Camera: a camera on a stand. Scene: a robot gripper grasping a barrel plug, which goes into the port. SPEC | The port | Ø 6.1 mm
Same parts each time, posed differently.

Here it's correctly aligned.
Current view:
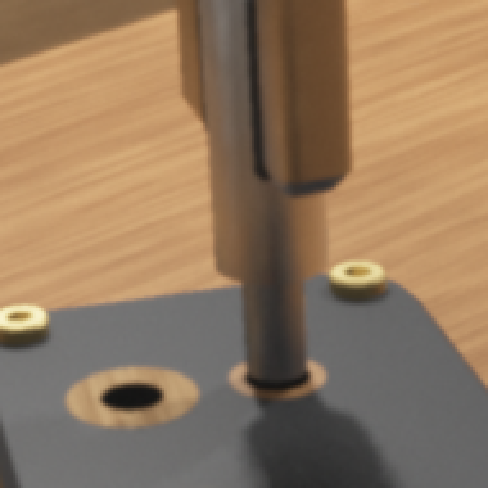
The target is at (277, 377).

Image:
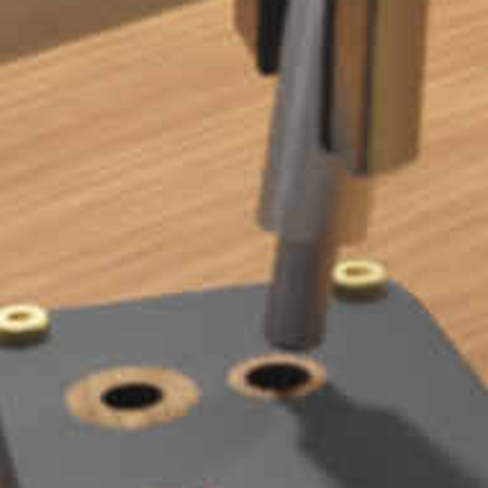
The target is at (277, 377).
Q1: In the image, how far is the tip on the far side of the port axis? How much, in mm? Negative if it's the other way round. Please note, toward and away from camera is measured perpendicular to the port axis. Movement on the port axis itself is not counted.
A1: 0.6
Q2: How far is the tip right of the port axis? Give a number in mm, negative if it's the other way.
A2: 1.3
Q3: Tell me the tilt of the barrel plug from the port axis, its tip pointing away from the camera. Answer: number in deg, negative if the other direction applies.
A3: -6
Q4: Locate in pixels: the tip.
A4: (291, 345)
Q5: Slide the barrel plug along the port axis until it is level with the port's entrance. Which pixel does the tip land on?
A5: (292, 373)

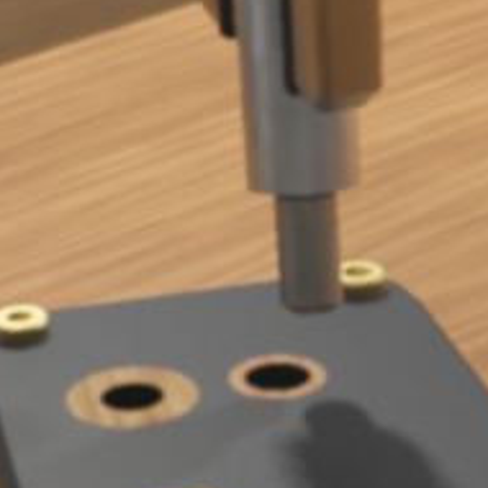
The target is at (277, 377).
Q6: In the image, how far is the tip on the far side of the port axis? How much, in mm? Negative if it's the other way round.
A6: -0.8
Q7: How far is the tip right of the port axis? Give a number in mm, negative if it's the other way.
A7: 3.3
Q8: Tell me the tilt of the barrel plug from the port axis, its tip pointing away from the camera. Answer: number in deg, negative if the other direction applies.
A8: -12
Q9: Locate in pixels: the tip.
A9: (312, 309)
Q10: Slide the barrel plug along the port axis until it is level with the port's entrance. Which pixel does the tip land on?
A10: (315, 380)

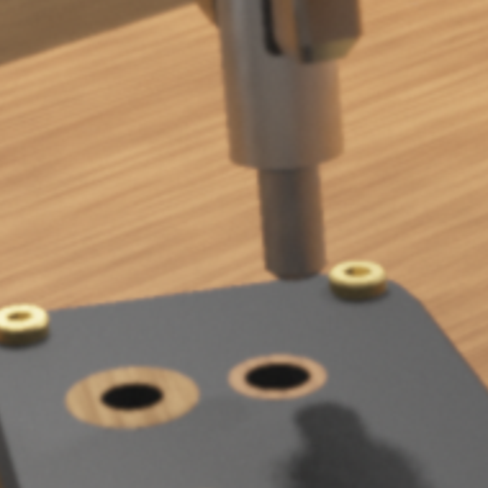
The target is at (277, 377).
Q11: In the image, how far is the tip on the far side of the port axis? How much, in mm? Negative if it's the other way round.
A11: 1.5
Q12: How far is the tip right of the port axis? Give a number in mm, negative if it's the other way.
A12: 2.1
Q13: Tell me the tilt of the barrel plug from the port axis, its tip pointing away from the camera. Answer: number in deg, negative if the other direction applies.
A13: -6
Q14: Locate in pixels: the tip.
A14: (296, 274)
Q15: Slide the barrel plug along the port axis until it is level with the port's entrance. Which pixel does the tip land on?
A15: (300, 369)

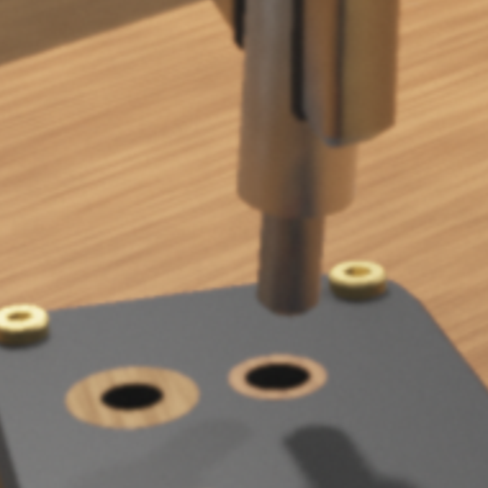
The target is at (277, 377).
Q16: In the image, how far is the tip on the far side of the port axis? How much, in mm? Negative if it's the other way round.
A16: -3.0
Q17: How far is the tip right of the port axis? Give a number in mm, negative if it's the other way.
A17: 1.1
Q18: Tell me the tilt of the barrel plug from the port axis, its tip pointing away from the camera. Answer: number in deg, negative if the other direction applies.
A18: 5
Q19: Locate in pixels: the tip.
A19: (287, 305)
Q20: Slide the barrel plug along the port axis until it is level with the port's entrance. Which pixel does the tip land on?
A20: (291, 392)

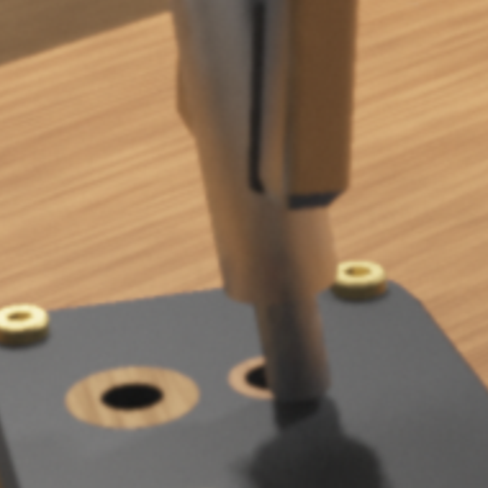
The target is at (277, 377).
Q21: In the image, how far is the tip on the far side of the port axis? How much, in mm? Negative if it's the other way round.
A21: -4.5
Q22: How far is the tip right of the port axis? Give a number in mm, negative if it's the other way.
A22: 2.1
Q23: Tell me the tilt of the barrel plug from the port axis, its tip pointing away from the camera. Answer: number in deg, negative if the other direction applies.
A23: -1
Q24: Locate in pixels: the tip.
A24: (302, 395)
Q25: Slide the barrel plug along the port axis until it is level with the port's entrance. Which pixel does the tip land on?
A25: (302, 399)
